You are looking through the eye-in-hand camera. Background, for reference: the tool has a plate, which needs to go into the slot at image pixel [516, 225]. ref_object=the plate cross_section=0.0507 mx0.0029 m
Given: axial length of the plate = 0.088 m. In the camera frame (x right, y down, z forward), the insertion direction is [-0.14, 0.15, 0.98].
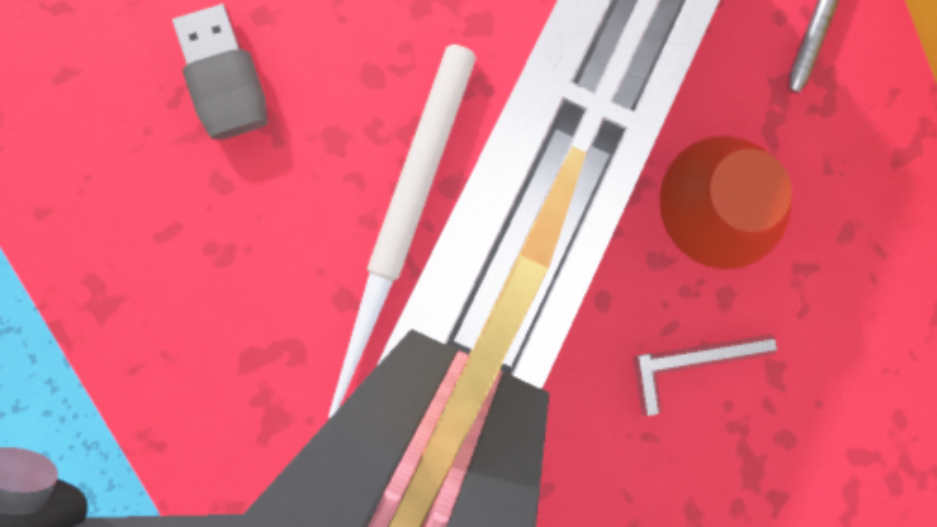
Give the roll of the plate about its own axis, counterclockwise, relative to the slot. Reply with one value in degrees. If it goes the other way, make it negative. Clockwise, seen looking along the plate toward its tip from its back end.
-0.8
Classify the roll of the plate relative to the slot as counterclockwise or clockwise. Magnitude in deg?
Clockwise, 0.8°
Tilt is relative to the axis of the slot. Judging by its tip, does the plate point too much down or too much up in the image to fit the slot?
up
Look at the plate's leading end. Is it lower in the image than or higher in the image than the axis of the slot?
Lower
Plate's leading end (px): (517, 273)
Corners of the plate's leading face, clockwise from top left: (572, 144), (586, 152), (465, 399), (450, 392)
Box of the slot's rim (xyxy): [443, 99, 585, 359]
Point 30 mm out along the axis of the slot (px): (517, 212)
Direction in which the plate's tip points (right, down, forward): [-0.03, -0.12, 0.99]
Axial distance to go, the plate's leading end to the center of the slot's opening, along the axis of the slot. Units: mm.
Can't tell exactly from nearly end-on: about 6 to 27 mm. A look from the side would help.
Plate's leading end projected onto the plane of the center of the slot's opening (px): (517, 275)
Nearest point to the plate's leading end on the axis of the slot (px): (516, 221)
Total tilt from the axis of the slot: 16.6°
